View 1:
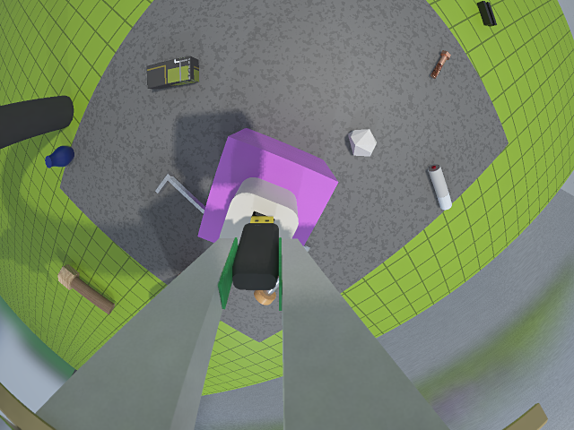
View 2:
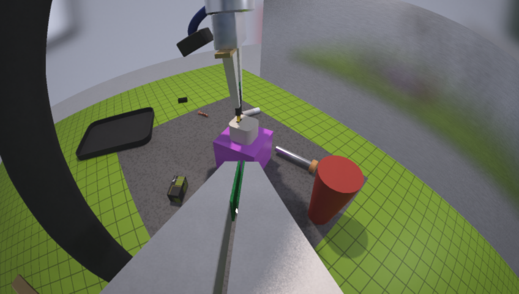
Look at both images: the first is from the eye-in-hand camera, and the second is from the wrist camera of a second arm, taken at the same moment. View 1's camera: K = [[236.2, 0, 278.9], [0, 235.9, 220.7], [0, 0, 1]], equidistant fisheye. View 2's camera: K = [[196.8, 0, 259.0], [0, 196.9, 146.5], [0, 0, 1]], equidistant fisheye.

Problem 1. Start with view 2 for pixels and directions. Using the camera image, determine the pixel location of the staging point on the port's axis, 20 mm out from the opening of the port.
[238, 110]
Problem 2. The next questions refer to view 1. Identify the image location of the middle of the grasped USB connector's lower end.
[262, 220]
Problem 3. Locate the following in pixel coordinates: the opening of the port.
[262, 218]
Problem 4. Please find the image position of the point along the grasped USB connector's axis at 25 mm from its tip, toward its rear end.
[259, 244]
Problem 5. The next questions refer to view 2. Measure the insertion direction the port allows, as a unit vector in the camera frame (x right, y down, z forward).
[-0.04, 0.75, 0.66]
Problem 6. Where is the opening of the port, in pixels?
[239, 120]
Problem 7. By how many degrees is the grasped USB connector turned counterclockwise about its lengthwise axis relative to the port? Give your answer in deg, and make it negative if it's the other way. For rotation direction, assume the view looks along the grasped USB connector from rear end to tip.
23
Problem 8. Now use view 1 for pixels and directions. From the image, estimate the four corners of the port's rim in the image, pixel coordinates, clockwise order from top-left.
[253, 210], [275, 219], [271, 226], [250, 218]
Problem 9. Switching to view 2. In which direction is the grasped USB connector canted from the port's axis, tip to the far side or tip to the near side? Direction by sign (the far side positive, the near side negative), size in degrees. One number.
-2
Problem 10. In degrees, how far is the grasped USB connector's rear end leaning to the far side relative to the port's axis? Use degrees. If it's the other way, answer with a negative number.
2
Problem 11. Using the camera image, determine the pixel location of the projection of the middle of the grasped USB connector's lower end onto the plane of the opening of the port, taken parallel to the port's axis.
[238, 120]
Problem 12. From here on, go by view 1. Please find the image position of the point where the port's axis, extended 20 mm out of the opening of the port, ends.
[259, 237]
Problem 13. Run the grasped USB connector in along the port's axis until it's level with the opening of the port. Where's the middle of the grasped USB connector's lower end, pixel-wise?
[262, 218]
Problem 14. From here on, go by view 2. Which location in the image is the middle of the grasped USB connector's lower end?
[238, 119]
